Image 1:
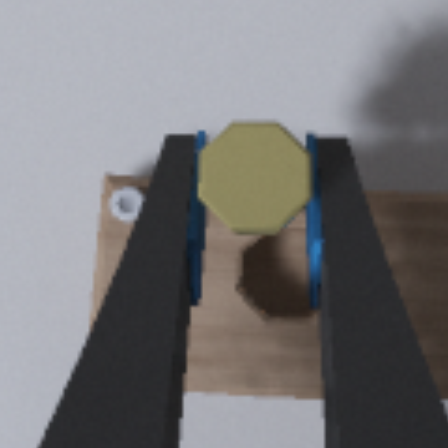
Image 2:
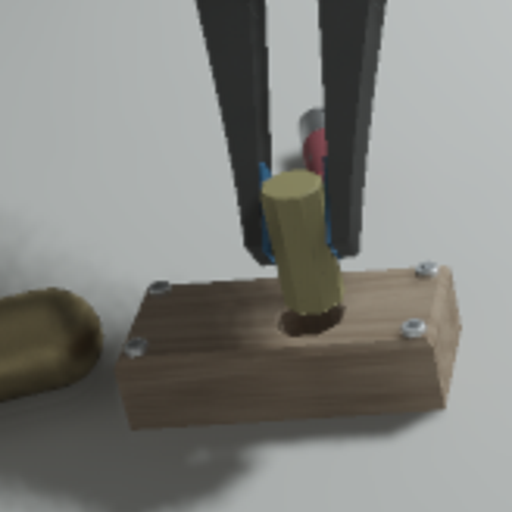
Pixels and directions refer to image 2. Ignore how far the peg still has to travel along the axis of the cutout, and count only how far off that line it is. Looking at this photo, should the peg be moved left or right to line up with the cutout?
It should be moved left.
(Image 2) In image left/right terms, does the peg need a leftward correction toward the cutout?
Yes
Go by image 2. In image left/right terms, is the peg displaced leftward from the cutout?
No
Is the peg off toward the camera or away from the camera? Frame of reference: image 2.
toward the camera
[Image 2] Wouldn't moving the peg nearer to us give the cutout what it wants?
No
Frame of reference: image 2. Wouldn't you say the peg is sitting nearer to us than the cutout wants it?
Yes
